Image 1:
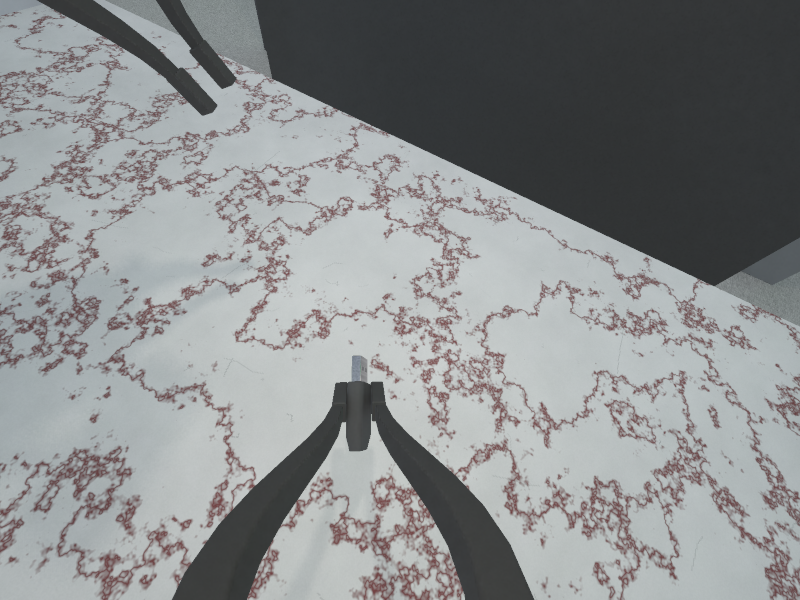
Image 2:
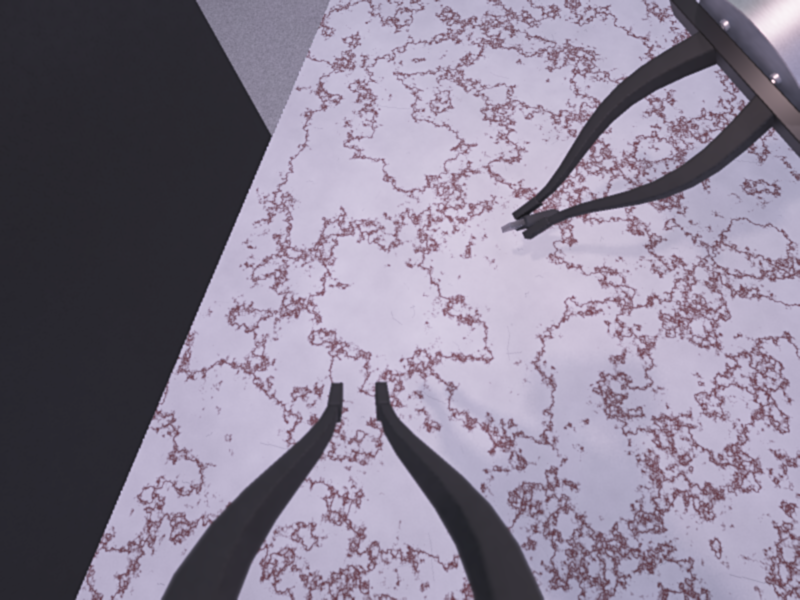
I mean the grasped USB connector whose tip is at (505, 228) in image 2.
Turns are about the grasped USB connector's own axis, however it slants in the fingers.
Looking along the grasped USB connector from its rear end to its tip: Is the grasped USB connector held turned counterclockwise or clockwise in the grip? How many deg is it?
17° counterclockwise

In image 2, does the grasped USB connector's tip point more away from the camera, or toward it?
toward
